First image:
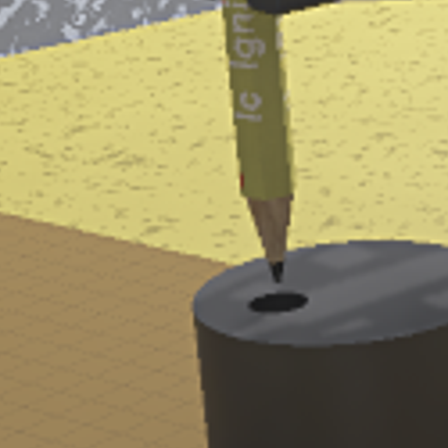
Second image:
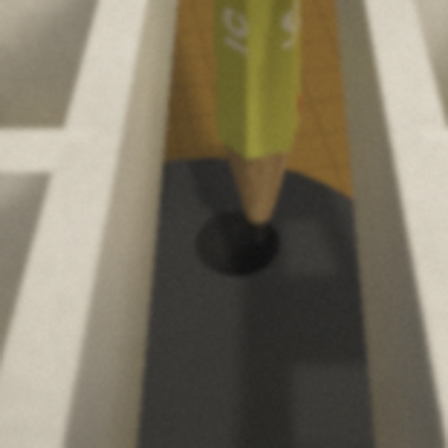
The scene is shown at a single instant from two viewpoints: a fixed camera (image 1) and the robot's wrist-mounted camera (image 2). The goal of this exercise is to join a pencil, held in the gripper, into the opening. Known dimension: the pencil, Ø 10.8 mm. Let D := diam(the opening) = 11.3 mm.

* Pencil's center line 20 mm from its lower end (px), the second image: x=258, y=115
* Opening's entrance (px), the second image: x=237, y=242
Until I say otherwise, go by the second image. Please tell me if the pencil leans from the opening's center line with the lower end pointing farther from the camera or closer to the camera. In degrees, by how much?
0 degrees
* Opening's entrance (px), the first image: x=278, y=302
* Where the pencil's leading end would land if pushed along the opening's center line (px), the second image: x=258, y=255
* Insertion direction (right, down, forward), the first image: [0.03, 0.94, 0.34]
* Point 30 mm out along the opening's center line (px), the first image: x=263, y=148
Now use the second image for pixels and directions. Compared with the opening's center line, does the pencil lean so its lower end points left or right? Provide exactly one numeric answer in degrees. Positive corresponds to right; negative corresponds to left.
0
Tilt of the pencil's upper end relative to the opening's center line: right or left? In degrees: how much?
0 degrees
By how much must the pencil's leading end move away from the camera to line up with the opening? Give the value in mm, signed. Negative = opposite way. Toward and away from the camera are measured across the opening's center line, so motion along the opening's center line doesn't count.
2.2
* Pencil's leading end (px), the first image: x=278, y=282
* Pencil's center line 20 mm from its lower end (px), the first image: x=268, y=180
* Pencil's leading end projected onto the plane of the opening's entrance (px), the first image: x=279, y=296
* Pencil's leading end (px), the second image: x=258, y=239
